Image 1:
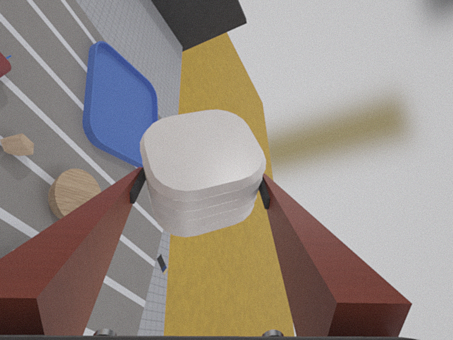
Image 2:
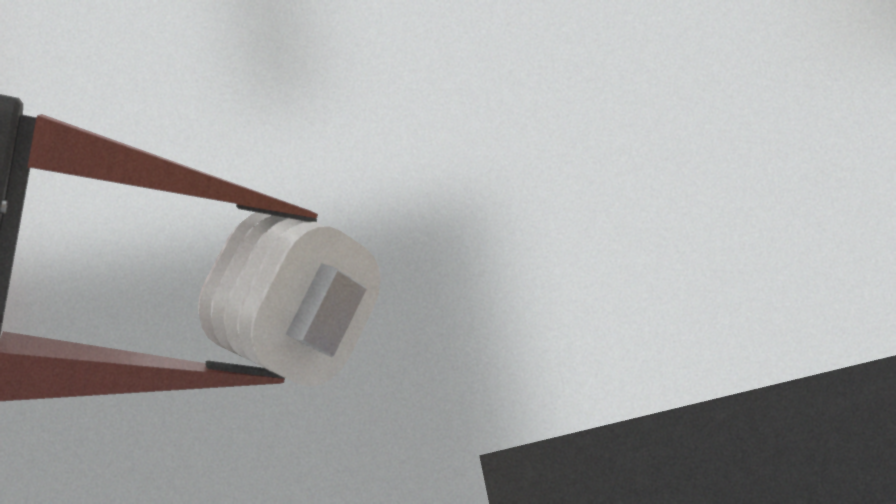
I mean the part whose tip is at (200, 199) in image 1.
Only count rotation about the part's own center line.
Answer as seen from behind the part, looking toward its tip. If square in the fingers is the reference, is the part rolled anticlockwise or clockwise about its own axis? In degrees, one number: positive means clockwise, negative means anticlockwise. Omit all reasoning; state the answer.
-20
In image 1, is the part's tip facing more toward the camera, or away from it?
Away
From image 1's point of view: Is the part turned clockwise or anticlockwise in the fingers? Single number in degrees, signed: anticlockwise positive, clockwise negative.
20
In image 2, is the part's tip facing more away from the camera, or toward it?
Toward
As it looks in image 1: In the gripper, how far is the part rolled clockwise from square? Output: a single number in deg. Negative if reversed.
-20
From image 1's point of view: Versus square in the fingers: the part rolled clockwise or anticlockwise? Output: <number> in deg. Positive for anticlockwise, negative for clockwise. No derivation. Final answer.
20
